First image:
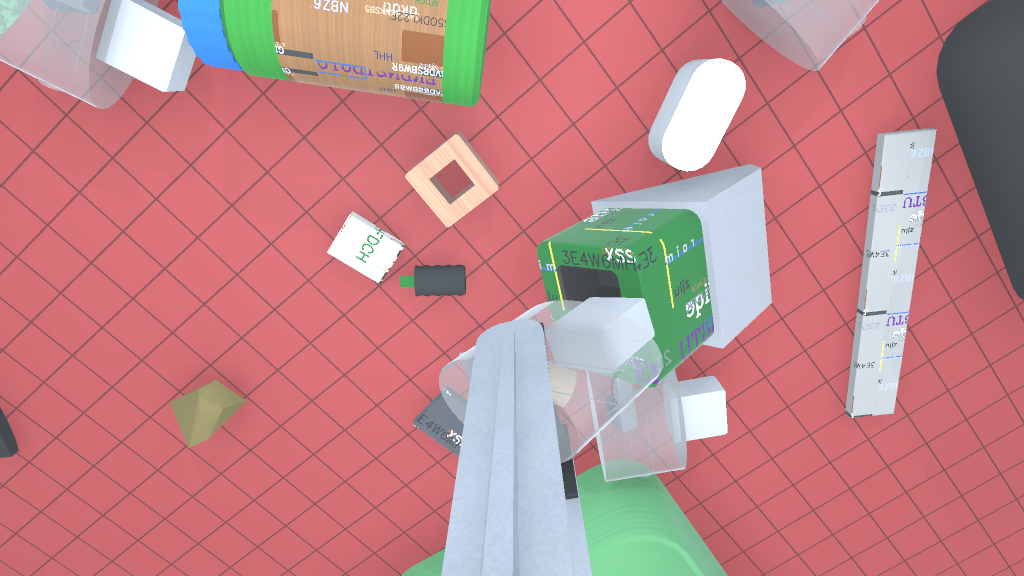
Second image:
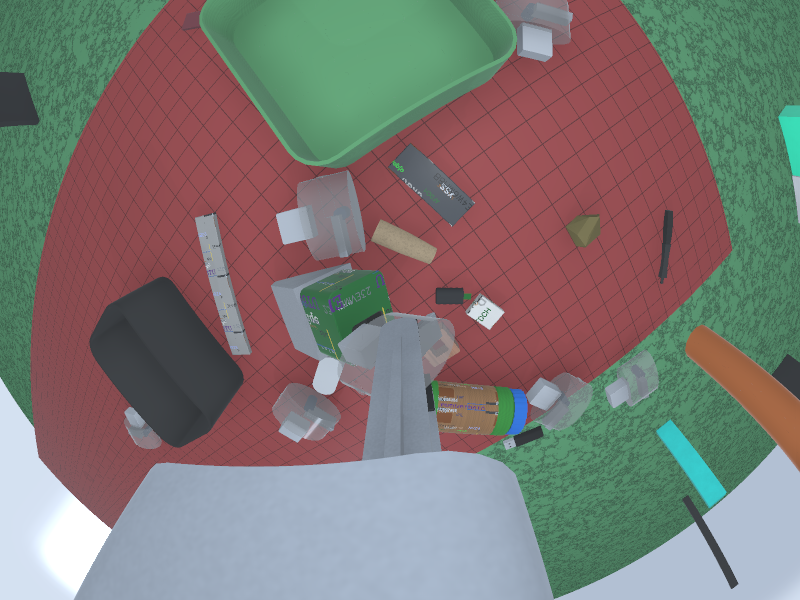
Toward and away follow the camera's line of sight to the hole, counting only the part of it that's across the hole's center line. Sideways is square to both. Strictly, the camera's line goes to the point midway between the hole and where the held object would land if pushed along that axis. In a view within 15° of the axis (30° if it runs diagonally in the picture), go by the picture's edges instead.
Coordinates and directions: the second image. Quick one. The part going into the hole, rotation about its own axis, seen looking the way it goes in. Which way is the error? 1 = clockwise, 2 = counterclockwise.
2
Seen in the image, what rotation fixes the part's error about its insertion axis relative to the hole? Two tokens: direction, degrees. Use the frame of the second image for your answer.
clockwise 7.1
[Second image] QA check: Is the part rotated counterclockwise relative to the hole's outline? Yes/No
Yes
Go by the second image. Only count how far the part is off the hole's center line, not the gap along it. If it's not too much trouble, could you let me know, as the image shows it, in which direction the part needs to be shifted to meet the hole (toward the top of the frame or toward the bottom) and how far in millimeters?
Toward the top of the frame, 10.2 mm
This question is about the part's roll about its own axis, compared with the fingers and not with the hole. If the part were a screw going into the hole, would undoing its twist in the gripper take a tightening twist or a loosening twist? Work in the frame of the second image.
It would take a tightening twist of 7.1 degrees.
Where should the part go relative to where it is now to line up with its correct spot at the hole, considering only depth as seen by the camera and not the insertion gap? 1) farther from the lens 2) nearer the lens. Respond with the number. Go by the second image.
1
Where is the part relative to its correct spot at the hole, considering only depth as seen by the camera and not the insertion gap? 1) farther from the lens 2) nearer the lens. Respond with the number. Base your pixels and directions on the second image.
2
